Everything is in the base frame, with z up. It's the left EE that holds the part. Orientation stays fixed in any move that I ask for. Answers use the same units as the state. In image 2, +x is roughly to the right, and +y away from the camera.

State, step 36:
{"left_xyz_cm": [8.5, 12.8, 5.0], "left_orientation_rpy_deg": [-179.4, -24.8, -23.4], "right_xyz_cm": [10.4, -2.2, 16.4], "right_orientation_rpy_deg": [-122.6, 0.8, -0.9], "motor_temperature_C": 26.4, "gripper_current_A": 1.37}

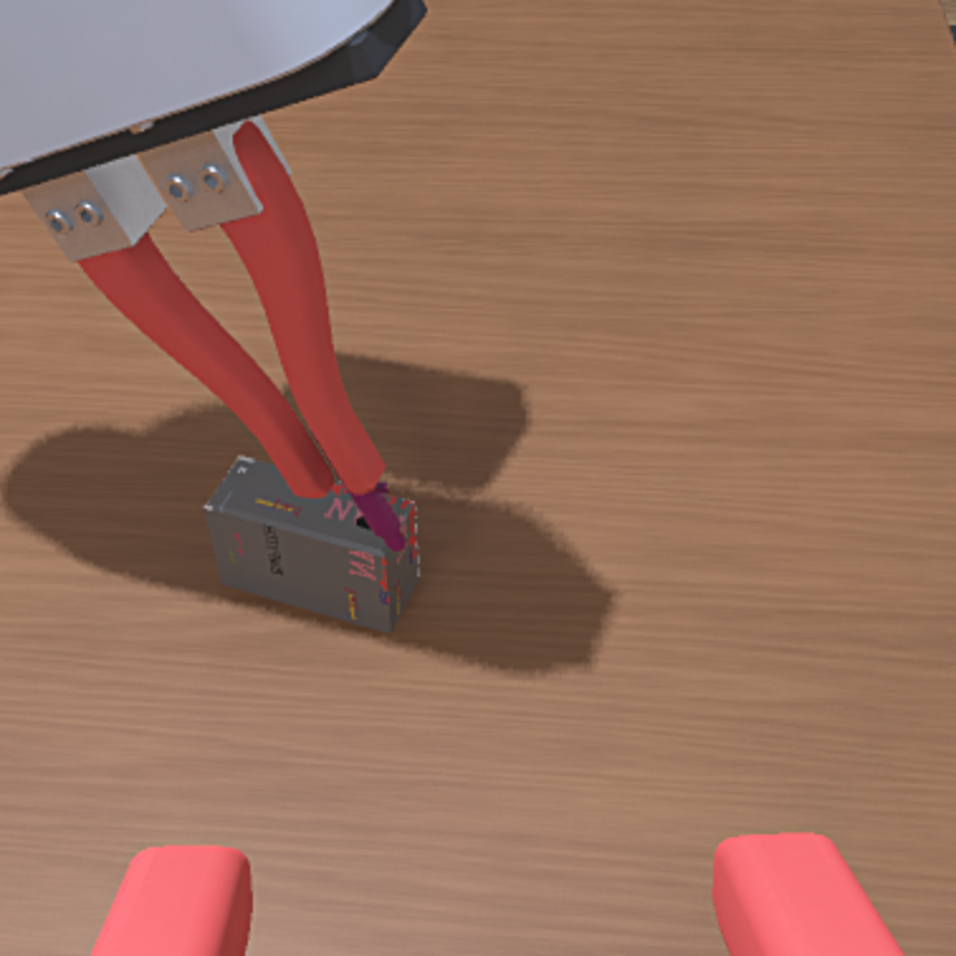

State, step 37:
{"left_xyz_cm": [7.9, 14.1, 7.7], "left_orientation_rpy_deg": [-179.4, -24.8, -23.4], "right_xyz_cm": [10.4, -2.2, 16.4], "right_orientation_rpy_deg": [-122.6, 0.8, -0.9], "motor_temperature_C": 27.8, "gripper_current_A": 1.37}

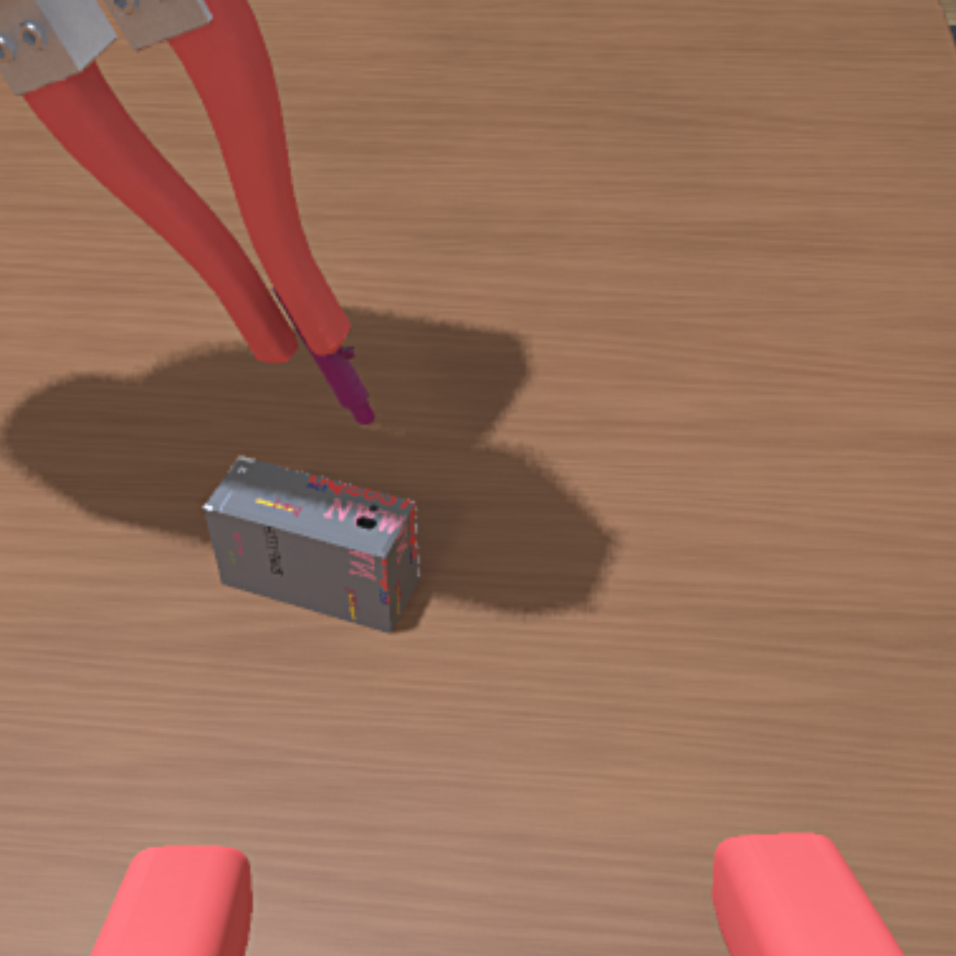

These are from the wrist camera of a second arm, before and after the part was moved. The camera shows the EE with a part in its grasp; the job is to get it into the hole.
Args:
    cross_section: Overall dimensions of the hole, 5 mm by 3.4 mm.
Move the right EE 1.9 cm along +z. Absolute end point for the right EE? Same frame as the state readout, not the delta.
[10.4, -2.2, 18.3]
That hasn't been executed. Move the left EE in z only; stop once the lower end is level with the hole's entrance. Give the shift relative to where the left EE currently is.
[0.0, 0.0, -2.7]
